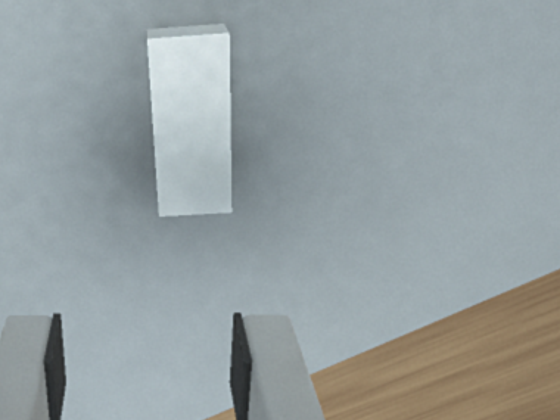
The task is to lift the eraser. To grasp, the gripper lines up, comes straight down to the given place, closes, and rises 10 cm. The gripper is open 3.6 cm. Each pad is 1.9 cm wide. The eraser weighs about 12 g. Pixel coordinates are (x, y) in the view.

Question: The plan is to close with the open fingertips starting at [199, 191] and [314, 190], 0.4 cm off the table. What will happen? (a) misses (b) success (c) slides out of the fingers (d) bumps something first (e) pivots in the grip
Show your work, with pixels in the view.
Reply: Way in: a finger hits the eraser at [200, 213].
Answer: d
